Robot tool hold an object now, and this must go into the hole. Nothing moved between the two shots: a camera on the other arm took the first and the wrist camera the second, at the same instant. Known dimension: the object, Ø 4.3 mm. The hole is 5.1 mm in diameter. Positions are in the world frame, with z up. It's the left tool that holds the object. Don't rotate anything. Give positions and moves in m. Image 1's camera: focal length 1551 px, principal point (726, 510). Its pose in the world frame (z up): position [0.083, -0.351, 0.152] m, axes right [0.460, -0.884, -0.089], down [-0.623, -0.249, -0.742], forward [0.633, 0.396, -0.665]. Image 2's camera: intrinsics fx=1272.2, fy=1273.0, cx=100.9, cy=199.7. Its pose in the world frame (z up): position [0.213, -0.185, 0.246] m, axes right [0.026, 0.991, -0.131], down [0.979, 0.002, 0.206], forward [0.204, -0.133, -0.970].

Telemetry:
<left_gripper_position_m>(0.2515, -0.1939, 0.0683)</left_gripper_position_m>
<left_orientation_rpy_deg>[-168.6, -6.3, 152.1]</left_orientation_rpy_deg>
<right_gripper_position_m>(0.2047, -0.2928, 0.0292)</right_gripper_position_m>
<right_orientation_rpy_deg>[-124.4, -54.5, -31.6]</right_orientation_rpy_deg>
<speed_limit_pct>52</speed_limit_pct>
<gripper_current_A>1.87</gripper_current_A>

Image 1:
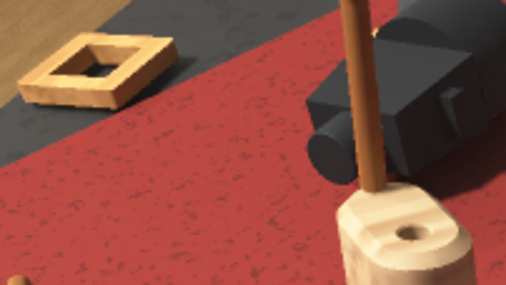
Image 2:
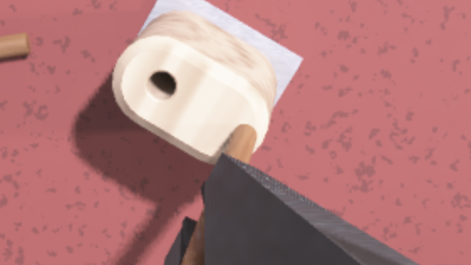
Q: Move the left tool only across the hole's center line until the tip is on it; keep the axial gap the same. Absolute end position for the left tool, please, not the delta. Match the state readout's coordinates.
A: (0.2430, -0.2081, 0.0683)
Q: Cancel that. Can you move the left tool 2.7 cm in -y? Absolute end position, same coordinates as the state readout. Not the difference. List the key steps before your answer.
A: Now at (0.2515, -0.1939, 0.0683)
Move by (0.0000, -0.0270, 0.0000)
x: 0.2515 + 0.0000 = 0.2515
y: -0.1939 - 0.0270 = -0.2209
z: 0.0683 + 0.0000 = 0.0683
Answer: (0.2515, -0.2209, 0.0683)
